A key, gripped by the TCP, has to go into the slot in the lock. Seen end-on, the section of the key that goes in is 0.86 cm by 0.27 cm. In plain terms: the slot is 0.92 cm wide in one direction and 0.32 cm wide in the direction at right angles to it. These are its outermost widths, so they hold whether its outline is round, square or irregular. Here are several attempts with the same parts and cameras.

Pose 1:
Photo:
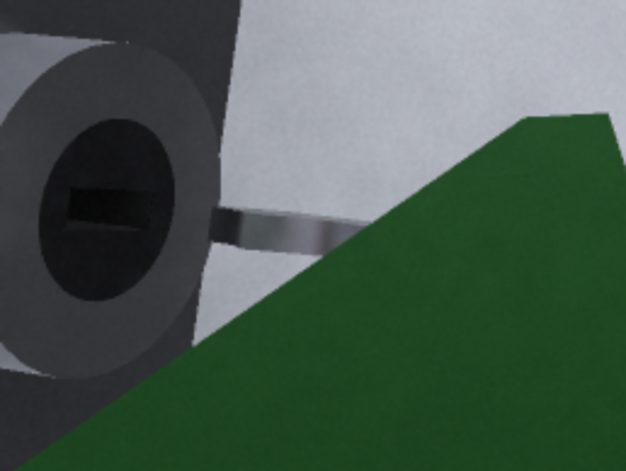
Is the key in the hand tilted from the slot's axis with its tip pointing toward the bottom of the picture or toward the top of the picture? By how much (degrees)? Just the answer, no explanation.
0°

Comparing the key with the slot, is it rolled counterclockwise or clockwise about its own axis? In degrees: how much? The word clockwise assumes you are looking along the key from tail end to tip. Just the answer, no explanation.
0°

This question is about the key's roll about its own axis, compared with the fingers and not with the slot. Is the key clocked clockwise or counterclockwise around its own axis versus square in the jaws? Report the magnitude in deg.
Clockwise, 19°

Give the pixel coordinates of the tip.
[220, 223]

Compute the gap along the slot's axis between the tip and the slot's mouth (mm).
10.0 mm

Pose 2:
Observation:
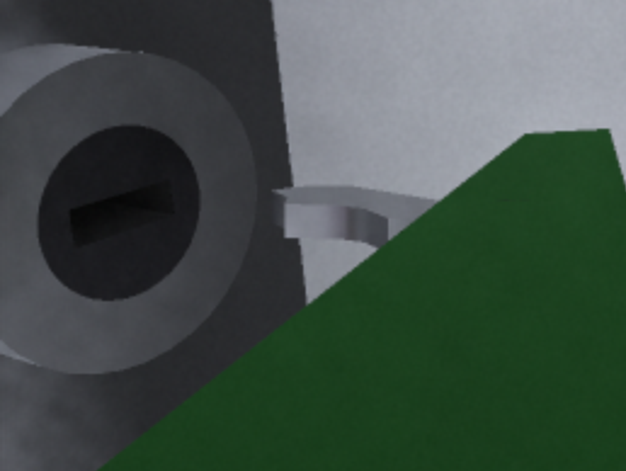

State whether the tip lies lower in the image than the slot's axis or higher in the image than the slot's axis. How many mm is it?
Higher, 3.2 mm

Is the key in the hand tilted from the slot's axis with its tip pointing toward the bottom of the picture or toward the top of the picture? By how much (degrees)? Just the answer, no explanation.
0°

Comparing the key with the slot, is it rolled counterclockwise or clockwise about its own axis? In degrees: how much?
Clockwise, 8°

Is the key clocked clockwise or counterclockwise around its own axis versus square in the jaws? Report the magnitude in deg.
Clockwise, 8°

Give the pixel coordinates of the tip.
[284, 204]

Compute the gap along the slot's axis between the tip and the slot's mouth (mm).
11.2 mm

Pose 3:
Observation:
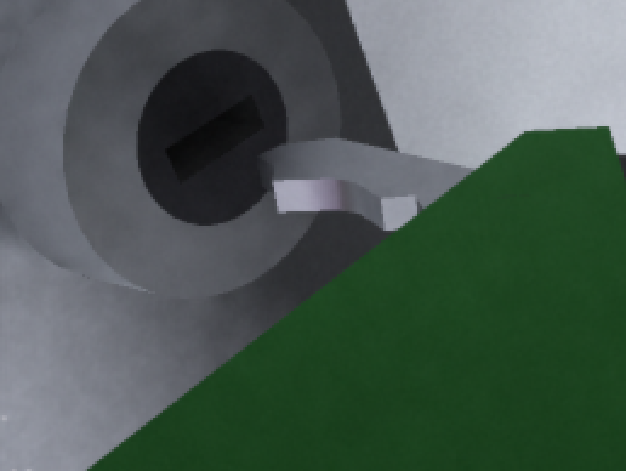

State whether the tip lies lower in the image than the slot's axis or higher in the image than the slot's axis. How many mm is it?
Lower, 1.5 mm

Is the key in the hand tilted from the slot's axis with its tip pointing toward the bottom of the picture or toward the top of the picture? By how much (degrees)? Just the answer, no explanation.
Up, 3°

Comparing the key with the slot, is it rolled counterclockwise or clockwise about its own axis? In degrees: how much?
Clockwise, 10°

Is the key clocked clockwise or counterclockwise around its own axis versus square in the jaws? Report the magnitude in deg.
Counterclockwise, 7°

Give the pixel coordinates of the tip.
[271, 165]

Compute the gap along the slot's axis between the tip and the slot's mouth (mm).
5.4 mm

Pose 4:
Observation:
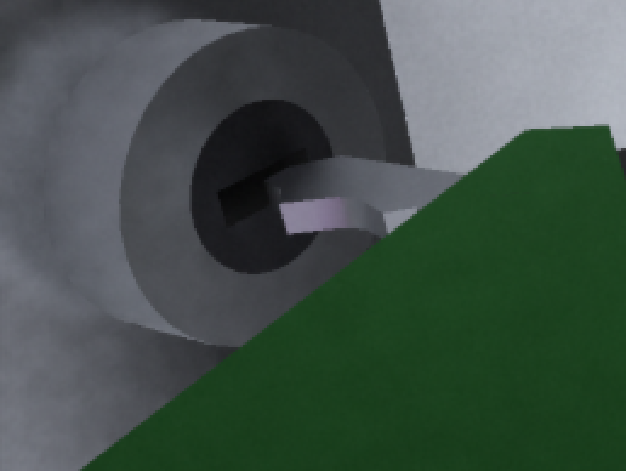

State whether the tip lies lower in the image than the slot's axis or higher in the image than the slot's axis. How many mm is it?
Higher, 0.1 mm

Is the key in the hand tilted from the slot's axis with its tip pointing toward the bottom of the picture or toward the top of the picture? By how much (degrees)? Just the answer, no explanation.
0°

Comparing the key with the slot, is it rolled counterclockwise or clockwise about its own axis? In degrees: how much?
Counterclockwise, 1°

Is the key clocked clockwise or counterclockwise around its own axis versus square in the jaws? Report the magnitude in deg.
Counterclockwise, 10°

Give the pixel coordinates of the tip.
[280, 188]

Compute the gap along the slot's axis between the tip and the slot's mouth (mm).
1.6 mm

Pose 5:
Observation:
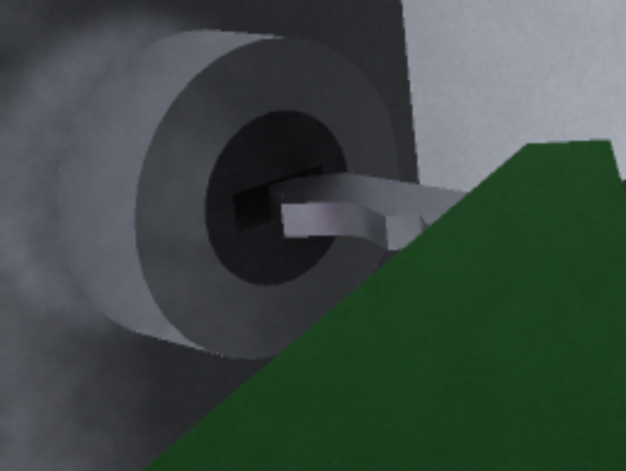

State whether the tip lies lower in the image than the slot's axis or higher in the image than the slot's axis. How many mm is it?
0.0 mm

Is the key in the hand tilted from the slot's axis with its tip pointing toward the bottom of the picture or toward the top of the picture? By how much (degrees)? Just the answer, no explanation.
0°

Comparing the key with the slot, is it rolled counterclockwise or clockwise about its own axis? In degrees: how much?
0°

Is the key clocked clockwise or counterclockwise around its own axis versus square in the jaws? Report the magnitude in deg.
0°

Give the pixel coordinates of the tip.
[281, 197]

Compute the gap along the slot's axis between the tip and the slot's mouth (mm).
0.2 mm

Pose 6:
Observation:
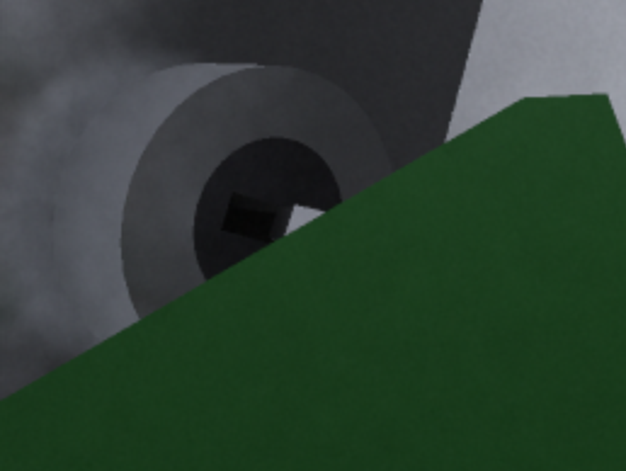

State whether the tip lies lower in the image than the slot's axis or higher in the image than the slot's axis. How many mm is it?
0.0 mm

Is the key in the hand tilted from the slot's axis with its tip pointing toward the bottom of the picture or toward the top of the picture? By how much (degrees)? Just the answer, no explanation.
Up, 2°

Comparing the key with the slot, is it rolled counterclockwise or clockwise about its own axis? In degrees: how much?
Clockwise, 1°

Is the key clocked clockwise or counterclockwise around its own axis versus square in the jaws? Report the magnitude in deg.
Clockwise, 31°

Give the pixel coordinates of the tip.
[285, 225]

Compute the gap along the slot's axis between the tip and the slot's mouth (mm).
2.0 mm

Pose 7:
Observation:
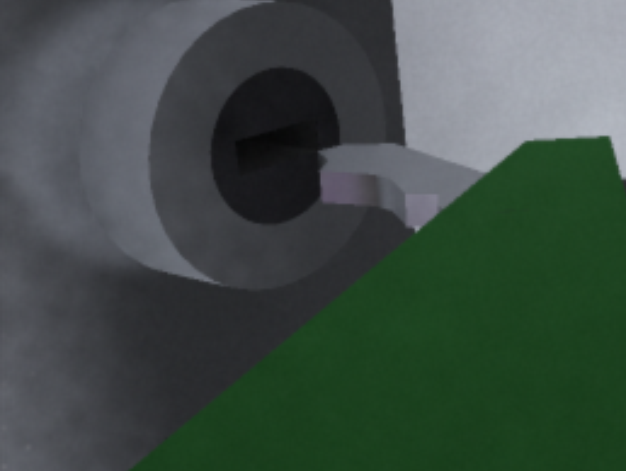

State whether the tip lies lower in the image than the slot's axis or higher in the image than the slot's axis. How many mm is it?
Lower, 0.8 mm

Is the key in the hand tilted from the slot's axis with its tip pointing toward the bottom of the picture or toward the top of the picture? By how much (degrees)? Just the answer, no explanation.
Up, 6°

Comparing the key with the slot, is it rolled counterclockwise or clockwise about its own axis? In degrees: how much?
0°

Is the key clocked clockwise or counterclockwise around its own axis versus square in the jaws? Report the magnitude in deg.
0°

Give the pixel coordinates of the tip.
[332, 162]

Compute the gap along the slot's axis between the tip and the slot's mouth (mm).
11.0 mm

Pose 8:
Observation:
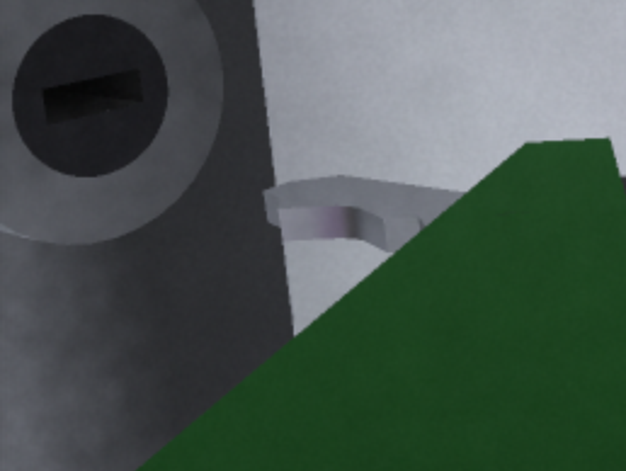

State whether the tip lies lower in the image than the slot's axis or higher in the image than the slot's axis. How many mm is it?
Lower, 6.2 mm

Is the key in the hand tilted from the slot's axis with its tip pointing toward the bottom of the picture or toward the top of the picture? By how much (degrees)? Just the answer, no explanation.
Down, 1°

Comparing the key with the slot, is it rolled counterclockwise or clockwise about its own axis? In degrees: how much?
Counterclockwise, 1°

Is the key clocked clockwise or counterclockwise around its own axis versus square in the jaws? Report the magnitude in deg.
Counterclockwise, 1°

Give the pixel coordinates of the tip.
[278, 201]

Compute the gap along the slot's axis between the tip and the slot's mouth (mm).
22.2 mm
